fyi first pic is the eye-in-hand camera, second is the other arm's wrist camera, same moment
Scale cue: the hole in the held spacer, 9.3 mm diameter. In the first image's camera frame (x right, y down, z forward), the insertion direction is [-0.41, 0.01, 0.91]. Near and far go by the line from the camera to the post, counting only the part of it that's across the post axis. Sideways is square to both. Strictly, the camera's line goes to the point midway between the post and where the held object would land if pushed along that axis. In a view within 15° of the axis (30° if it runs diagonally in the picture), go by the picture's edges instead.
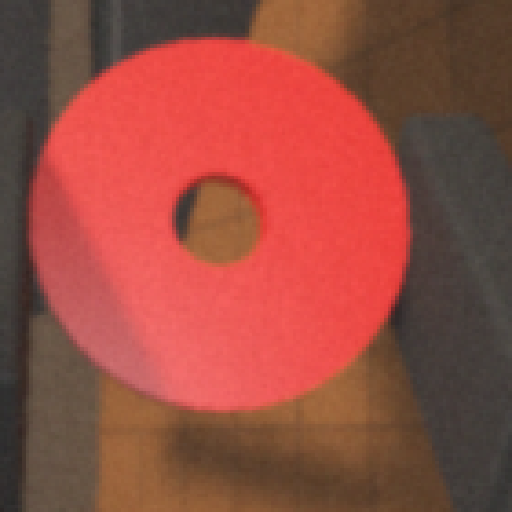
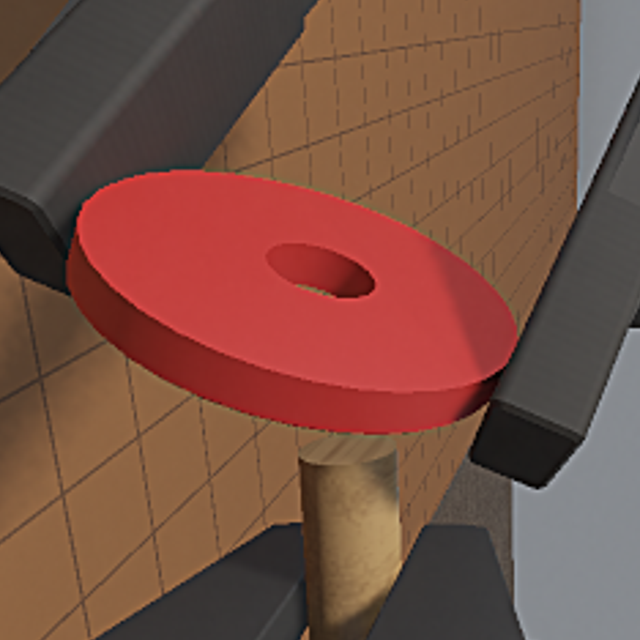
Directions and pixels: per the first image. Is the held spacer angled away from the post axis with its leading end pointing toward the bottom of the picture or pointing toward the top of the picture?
down

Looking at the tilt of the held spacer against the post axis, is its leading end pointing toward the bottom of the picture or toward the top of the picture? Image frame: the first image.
down

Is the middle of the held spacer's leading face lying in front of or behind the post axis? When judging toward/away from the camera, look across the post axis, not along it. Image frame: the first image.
behind

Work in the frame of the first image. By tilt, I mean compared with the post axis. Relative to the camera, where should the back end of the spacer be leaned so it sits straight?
Away from the camera

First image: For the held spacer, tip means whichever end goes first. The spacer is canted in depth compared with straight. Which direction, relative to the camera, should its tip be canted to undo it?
Toward the camera

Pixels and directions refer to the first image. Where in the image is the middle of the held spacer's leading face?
(213, 228)

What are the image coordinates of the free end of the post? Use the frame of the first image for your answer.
(127, 231)

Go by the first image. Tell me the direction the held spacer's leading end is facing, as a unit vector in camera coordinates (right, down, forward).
[-0.01, 0.19, 0.98]

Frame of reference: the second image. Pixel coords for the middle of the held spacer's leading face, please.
(307, 310)

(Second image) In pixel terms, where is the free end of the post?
(348, 448)

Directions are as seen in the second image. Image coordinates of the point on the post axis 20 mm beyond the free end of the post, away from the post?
(338, 232)

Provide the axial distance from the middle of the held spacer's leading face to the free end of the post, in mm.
12.9

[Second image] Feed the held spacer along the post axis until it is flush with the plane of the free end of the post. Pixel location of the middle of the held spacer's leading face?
(315, 448)

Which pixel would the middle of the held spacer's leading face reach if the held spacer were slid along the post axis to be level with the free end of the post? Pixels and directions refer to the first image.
(151, 231)
